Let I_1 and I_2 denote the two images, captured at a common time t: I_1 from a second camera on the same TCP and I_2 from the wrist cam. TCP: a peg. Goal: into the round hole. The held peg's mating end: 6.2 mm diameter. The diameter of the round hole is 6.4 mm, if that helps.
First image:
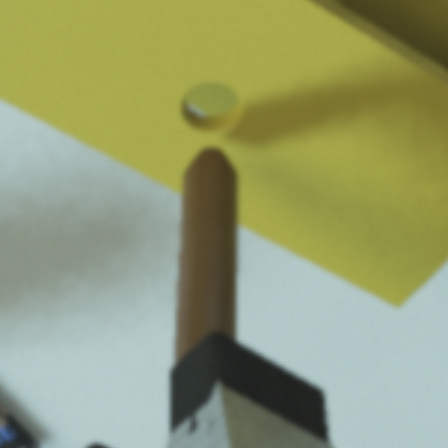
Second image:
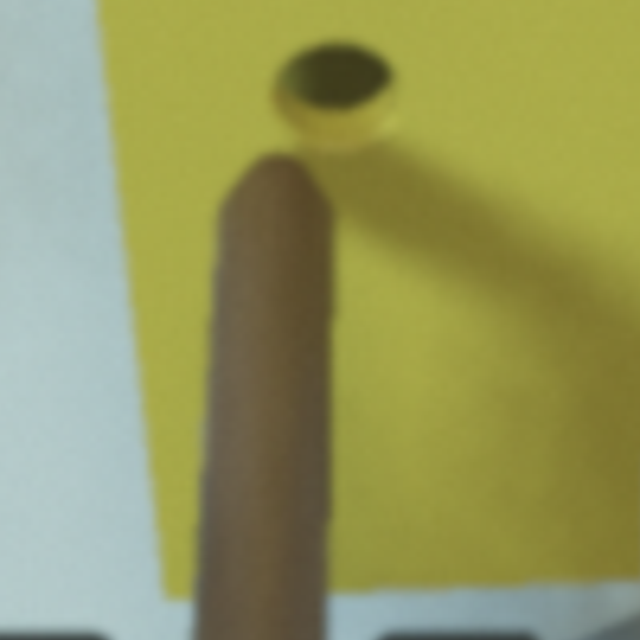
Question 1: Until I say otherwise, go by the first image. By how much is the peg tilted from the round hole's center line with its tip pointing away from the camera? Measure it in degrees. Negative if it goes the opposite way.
-1
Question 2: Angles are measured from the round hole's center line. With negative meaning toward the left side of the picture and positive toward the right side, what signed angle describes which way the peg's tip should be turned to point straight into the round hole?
-2°
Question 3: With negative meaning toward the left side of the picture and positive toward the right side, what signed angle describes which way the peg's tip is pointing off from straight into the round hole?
+2°
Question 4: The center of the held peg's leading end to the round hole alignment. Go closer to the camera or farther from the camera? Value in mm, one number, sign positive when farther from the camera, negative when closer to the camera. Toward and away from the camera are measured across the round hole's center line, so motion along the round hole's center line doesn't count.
-3.9
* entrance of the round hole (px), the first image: [212, 108]
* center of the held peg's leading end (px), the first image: [211, 158]
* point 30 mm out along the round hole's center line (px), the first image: [214, 288]
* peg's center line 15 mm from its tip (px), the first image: [208, 247]
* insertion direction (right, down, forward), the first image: [0.01, -0.69, 0.73]
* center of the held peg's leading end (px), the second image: [277, 178]
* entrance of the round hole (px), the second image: [337, 96]
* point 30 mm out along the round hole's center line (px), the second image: [348, 480]
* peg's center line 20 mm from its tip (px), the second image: [267, 427]
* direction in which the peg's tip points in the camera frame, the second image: [0.04, -0.67, 0.74]
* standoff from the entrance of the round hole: 4.1 mm
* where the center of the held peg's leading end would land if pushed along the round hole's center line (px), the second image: [277, 132]
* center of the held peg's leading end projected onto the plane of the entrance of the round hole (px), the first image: [211, 136]
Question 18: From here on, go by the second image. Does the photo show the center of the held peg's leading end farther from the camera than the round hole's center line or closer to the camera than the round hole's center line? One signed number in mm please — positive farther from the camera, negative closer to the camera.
2.2
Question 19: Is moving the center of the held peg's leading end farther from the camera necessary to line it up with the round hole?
no
